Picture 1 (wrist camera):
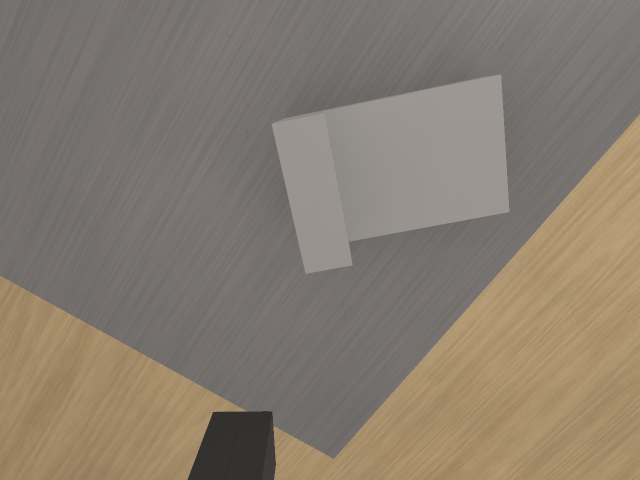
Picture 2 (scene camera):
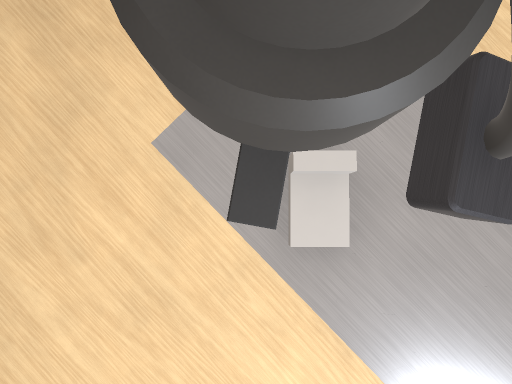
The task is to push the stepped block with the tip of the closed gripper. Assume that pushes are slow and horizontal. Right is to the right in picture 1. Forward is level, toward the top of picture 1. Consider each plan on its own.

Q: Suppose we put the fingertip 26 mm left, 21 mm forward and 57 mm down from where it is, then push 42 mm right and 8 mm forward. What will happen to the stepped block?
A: It slides, and turns counterclockwise by about 5° (seen from above).

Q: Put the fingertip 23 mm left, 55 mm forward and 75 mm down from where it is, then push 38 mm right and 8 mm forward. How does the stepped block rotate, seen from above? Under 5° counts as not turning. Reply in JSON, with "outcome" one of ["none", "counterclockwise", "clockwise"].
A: {"outcome": "clockwise"}

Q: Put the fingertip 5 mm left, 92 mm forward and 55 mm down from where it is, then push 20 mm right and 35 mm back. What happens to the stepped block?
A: It slides, and turns counterclockwise by about 15° (seen from above).

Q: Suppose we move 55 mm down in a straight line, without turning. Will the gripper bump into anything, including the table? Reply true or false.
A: false

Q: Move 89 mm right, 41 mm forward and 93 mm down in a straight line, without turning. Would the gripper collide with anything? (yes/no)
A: yes

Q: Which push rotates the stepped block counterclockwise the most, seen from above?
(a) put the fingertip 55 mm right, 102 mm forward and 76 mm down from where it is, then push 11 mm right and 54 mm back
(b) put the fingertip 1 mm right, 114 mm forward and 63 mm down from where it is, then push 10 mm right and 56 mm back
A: (b)

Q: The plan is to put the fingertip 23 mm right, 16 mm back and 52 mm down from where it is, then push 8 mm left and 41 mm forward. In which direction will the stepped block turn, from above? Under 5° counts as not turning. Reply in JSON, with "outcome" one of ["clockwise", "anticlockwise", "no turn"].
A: {"outcome": "clockwise"}

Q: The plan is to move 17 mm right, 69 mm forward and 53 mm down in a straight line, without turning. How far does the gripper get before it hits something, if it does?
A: About 75 mm

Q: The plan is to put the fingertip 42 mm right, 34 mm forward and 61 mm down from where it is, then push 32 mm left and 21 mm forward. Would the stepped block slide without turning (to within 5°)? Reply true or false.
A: false
